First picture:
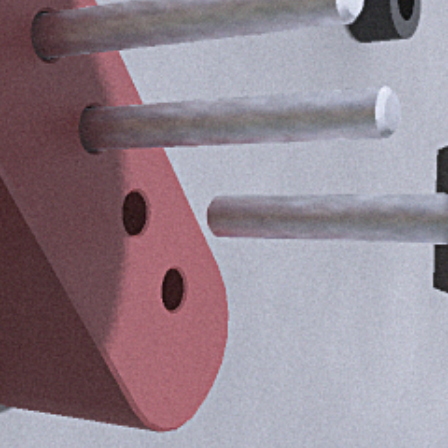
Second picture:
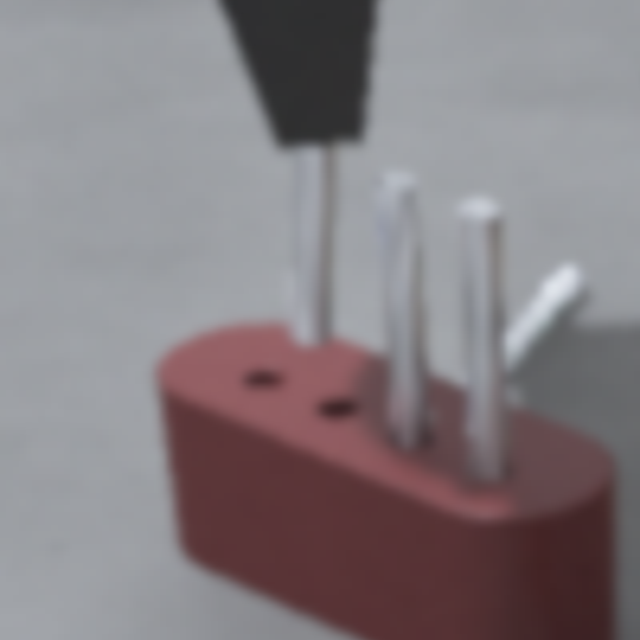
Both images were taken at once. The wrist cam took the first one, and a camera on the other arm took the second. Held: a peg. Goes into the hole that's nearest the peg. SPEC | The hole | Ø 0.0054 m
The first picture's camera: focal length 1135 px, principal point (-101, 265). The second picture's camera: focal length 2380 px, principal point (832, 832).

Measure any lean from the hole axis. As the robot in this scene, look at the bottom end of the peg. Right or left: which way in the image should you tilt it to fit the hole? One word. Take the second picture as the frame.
right
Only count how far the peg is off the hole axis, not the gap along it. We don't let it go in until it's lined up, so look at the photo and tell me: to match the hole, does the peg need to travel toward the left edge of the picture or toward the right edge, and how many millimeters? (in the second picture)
Toward the right edge, 2.5 mm
